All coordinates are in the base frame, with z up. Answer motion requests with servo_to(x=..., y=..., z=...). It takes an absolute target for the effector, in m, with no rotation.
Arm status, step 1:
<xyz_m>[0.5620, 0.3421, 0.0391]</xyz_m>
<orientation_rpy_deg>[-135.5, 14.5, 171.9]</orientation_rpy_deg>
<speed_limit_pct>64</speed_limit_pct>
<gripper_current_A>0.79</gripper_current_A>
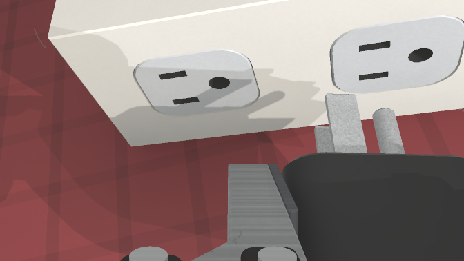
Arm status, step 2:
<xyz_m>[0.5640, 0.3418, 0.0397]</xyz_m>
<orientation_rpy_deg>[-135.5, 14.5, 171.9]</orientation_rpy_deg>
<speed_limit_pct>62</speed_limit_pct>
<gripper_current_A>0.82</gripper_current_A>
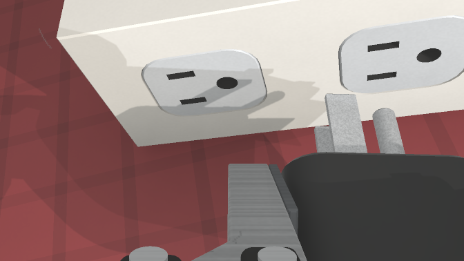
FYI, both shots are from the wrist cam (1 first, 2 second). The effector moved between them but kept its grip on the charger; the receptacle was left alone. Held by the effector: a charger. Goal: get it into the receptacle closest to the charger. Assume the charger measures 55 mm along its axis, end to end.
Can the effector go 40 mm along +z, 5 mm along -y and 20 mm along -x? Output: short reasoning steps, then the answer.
Now at [0.5640, 0.3418, 0.0397]
Move by [-0.0200, -0.0050, 0.0400]
x: 0.5640 - 0.0200 = 0.5440
y: 0.3418 - 0.0050 = 0.3368
z: 0.0397 + 0.0400 = 0.0797
=> servo_to(x=0.5440, y=0.3368, z=0.0797)
